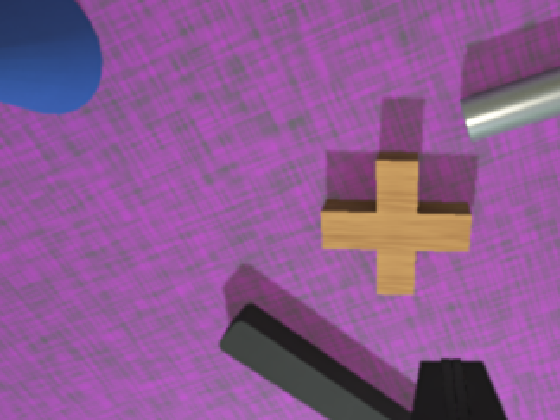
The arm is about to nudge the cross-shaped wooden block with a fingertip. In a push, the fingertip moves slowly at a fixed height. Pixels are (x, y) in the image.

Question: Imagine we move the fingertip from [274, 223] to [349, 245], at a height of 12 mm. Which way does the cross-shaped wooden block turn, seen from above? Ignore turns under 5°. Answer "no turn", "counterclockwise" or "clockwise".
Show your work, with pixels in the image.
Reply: In the image, it goes mostly right.
The center of mass is at [396, 225].
The push's line passes below the center of mass.
Pushing right, below the center of mass, turns it counterclockwise.
Answer: counterclockwise
